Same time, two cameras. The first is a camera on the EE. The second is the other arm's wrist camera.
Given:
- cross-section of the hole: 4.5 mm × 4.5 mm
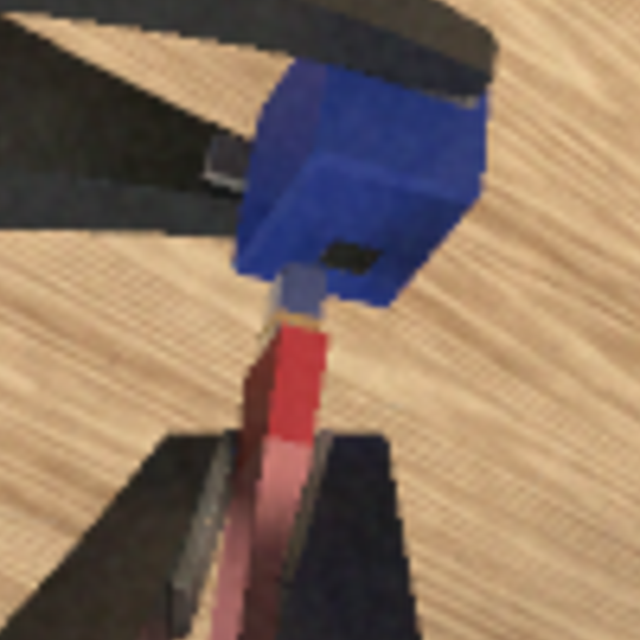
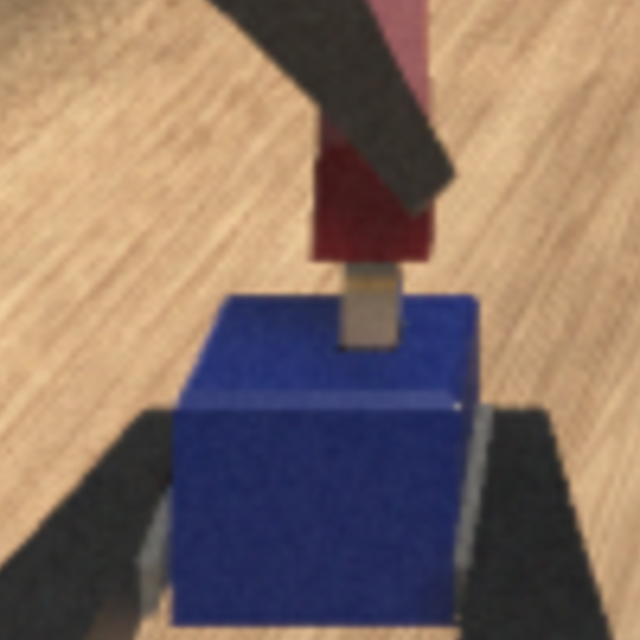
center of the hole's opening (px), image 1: (349, 257)
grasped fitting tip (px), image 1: (299, 274)
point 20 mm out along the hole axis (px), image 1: (317, 510)
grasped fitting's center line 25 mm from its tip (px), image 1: (250, 609)
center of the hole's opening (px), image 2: (371, 335)
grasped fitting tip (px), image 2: (372, 337)
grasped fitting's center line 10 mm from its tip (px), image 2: (374, 201)
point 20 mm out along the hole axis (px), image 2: (373, 73)
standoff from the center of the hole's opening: 2 mm
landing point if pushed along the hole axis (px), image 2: (372, 364)
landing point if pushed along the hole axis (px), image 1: (302, 251)
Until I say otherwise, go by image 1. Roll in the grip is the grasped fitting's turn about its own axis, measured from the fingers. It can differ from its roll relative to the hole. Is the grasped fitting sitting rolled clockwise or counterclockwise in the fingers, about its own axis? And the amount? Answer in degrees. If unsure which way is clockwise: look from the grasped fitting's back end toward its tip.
Unclear from this view: somewhere between 40° clockwise and 7° clockwise. A closer look or another angle would help.
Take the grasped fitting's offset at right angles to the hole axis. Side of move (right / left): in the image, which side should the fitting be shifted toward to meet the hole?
Right
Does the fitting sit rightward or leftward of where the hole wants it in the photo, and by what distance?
Leftward, 4 mm
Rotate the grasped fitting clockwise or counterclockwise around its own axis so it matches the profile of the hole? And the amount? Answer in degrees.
Can't tell exactly from this view: somewhere between 25° clockwise and 8° counterclockwise. A closer look or another angle would help.
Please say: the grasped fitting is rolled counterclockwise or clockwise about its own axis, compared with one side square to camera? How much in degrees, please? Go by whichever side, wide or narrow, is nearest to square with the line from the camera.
Unclear from this view: probably between 44° clockwise and 18° counterclockwise. A closer look or another angle would help.
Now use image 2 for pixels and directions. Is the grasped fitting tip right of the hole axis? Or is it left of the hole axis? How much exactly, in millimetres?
0 mm
